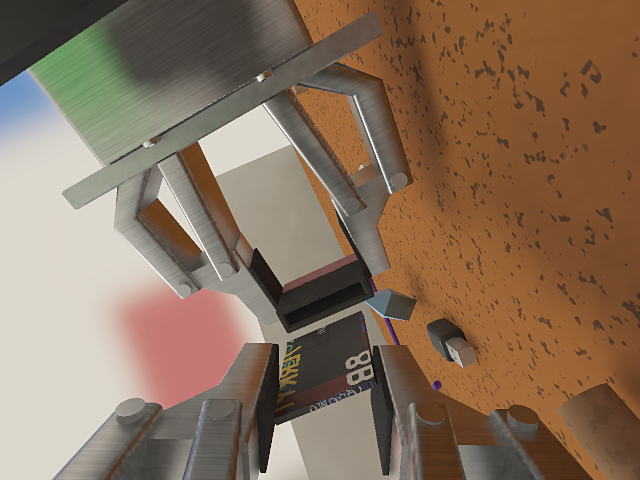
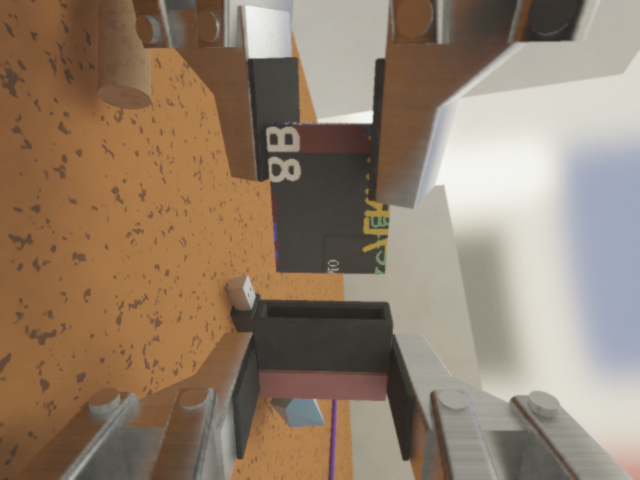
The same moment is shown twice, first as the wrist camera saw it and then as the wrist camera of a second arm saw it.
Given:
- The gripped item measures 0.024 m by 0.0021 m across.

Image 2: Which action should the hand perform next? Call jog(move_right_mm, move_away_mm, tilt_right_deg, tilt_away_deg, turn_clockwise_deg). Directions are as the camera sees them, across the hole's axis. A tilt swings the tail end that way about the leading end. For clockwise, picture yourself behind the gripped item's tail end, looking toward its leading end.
jog(-1.6, -3.7, 0, 0, 0)
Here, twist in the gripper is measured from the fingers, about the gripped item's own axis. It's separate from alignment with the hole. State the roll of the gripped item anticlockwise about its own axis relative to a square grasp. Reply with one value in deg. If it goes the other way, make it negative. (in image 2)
+26
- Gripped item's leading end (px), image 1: x=325, y=329
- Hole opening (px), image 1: x=324, y=304
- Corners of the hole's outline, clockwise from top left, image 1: x=284, y=315, x=360, y=282, x=365, y=293, x=290, y=326
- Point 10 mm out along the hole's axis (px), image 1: x=324, y=319
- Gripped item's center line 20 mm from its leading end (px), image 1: x=324, y=369
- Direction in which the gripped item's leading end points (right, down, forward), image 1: [0.02, -0.26, 0.97]
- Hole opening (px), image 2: x=323, y=310
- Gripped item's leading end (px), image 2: x=330, y=271
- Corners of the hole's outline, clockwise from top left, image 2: x=266, y=304, x=380, y=306, x=382, y=317, x=263, y=315
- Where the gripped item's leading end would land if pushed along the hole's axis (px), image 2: x=330, y=301
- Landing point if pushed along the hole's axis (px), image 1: x=325, y=316
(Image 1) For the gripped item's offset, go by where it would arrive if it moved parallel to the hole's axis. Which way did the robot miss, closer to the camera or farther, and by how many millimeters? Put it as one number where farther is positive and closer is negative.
+4.0 mm
